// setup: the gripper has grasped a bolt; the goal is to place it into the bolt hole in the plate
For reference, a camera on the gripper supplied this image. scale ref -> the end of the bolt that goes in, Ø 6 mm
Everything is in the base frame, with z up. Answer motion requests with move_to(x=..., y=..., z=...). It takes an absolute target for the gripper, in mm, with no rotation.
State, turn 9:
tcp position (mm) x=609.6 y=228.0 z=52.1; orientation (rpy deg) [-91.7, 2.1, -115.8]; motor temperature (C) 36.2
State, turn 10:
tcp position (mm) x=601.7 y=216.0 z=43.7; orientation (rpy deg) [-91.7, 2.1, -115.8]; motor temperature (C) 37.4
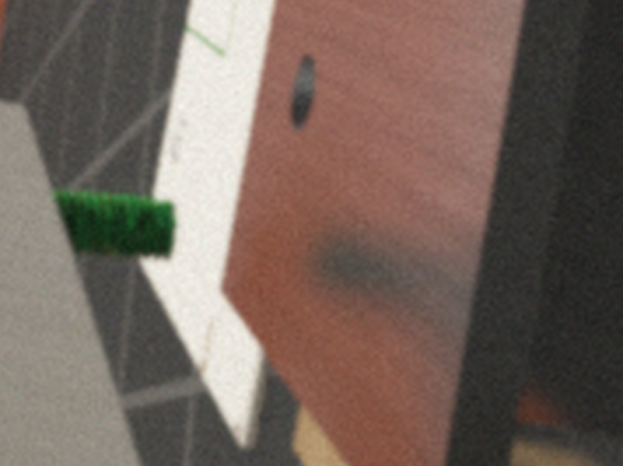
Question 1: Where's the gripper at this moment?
x=601.7 y=216.0 z=43.7
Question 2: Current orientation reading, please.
[-91.7, 2.1, -115.8]
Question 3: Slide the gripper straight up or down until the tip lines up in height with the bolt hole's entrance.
move_to(x=601.7, y=216.0, z=36.2)
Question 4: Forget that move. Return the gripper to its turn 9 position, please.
move_to(x=609.6, y=228.0, z=52.1)
